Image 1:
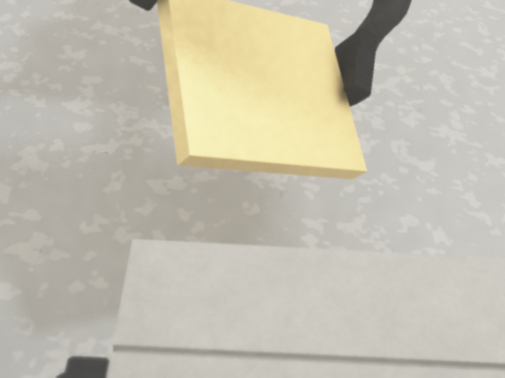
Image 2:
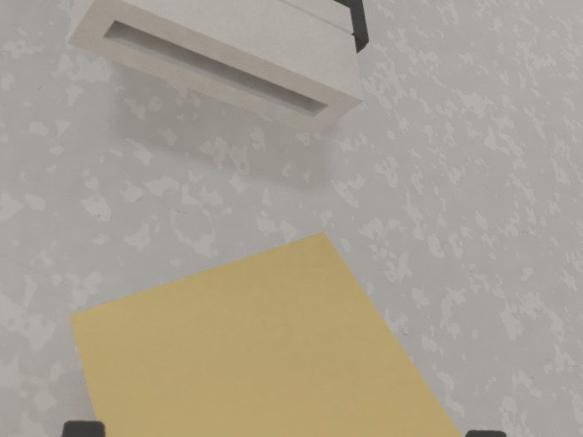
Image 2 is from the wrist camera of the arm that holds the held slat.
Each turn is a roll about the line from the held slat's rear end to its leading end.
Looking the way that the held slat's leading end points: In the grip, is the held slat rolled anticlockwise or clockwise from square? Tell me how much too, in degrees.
3° anticlockwise
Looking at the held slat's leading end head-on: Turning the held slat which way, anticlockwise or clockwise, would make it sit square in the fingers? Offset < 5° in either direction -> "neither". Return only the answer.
neither
